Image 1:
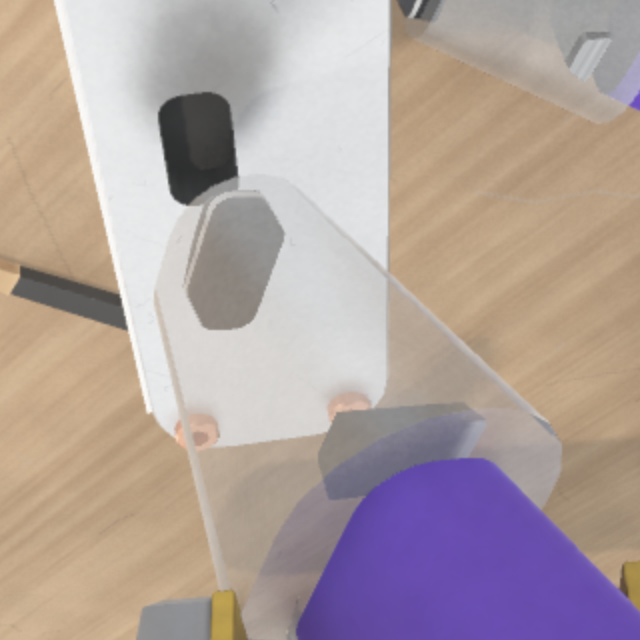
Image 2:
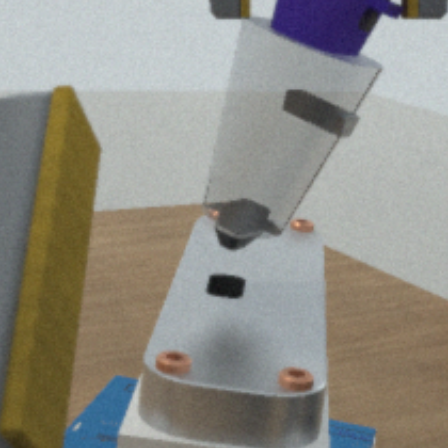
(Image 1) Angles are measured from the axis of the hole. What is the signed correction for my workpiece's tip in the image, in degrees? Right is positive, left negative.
15°
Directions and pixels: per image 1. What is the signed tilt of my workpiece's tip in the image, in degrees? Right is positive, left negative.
-15°
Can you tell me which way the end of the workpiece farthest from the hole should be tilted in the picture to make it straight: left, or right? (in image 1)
Left
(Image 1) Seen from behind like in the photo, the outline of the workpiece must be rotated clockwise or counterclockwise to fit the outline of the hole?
counterclockwise
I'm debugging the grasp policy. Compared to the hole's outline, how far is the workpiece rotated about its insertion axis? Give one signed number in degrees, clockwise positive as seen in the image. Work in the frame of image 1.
22°
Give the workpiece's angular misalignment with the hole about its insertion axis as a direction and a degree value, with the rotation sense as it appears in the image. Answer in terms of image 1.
clockwise 22 deg
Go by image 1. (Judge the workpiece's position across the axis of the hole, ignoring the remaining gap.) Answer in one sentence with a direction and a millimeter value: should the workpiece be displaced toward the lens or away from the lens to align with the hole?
It should be displaced 1.9 mm toward the lens.
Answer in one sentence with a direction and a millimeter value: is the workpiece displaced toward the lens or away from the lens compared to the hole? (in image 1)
It is displaced 1.9 mm away from the lens.
